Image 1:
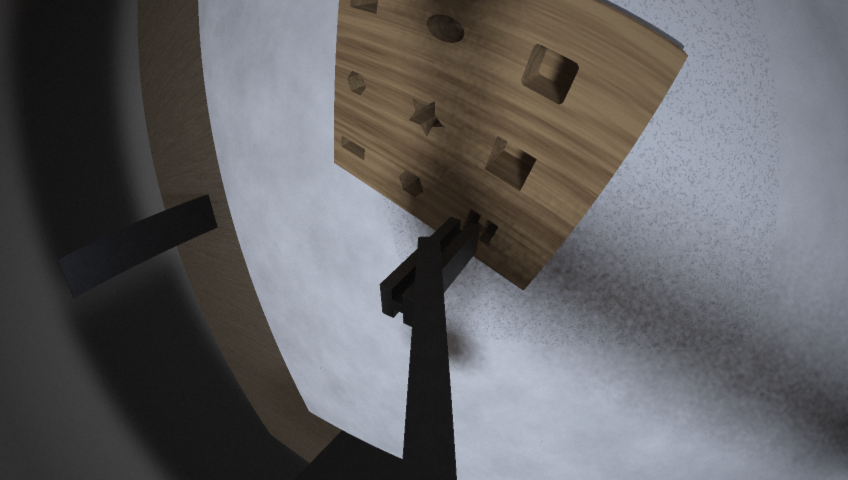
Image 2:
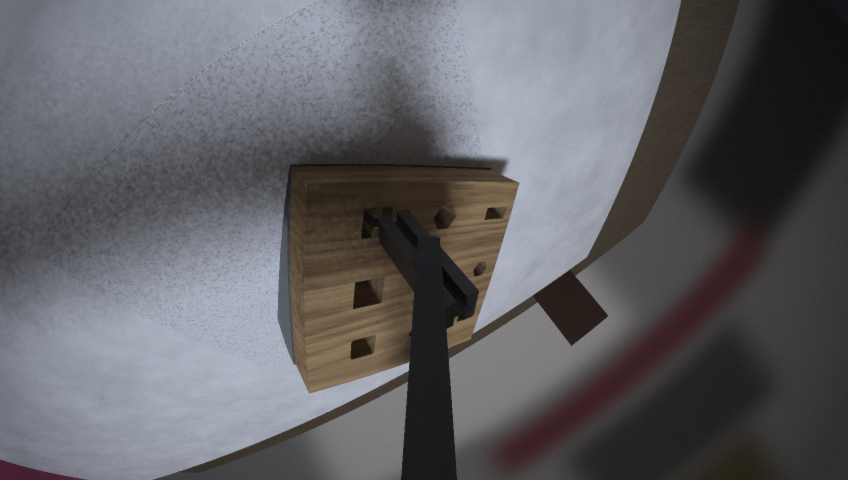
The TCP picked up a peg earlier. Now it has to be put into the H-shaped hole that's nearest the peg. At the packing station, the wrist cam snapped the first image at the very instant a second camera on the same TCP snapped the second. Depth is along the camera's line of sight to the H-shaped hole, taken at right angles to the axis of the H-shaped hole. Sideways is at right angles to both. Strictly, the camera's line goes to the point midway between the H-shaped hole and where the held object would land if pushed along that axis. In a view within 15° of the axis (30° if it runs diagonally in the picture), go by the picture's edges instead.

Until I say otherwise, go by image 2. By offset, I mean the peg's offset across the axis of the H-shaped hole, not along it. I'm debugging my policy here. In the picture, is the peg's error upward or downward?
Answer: Upward
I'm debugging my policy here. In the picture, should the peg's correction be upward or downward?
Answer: Downward
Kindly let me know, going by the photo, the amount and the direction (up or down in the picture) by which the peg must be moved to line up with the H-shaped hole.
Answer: Down, 4 mm
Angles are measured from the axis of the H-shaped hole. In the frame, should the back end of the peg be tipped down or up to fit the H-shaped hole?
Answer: up
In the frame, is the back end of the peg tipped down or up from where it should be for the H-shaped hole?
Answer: down
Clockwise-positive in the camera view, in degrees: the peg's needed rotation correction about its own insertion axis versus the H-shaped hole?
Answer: 17°
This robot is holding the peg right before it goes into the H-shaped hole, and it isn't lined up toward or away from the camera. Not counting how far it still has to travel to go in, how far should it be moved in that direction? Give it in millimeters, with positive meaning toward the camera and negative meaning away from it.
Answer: +2 mm
